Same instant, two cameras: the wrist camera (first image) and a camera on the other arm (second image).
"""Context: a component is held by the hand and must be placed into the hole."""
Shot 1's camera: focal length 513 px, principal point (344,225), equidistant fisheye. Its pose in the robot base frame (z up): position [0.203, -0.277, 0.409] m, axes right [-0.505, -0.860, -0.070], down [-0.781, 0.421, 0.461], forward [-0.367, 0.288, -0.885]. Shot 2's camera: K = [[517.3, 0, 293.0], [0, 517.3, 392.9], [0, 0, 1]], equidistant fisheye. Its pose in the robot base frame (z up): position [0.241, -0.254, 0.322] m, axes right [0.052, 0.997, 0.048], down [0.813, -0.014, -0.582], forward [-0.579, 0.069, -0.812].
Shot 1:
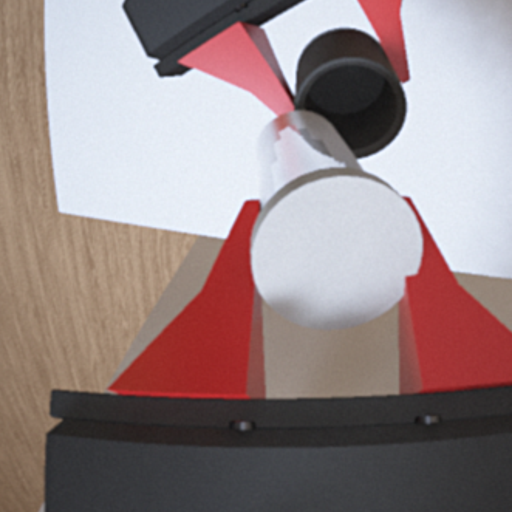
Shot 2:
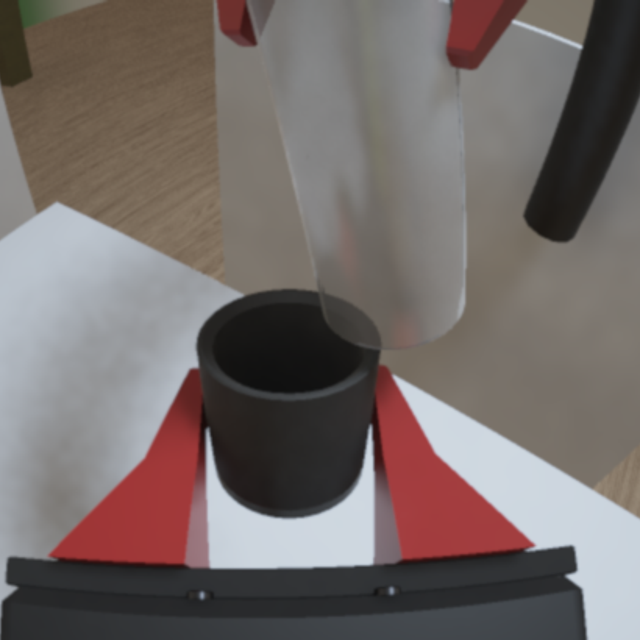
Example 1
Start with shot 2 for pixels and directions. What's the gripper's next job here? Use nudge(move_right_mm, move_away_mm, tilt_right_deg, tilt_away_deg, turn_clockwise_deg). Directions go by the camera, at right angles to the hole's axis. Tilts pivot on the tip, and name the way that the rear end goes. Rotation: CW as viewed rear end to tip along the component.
nudge(-20.7, -3.7, 11, 9, 0)
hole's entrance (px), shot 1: (351,111)
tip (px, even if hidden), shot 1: (297,152)
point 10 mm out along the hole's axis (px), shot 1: (353,124)
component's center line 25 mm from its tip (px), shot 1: (307,177)
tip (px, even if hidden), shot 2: (393,302)
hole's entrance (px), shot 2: (288,335)
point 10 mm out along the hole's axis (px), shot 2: (288,293)
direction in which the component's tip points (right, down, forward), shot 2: [0.21, 0.63, 0.75]
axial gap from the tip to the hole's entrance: 7.4 mm
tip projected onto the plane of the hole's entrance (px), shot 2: (389,332)
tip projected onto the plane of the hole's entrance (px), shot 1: (298,142)
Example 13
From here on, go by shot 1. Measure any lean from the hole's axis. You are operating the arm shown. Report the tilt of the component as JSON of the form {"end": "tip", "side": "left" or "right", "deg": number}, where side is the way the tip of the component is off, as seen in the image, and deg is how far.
{"end": "tip", "side": "left", "deg": 8}
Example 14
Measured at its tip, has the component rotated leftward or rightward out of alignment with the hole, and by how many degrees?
Leftward, 8°
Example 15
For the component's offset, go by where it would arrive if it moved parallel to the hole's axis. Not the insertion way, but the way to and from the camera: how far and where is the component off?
10.0 mm too far from the camera
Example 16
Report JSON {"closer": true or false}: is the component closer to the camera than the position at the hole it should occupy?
{"closer": false}
